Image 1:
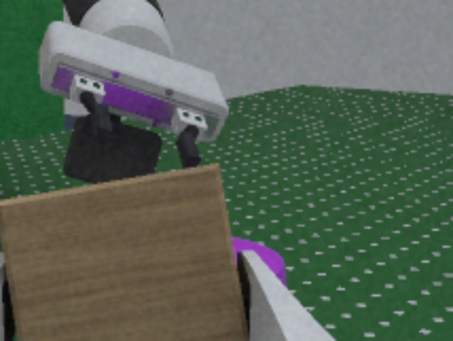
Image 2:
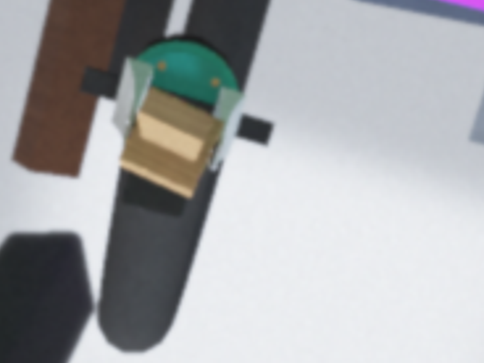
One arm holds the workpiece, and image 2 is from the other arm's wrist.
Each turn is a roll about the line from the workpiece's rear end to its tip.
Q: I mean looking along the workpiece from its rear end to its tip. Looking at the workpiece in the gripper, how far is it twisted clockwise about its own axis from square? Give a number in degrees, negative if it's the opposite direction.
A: -10
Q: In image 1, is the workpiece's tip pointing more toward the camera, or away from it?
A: away
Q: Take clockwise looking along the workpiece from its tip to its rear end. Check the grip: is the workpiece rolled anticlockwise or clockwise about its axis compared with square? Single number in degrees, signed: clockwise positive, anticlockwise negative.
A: +10
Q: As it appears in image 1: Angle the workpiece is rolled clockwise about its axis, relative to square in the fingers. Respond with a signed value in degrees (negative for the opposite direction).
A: -10
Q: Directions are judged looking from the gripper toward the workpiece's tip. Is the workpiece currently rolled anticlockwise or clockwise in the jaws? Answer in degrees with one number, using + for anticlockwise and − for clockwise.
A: +10
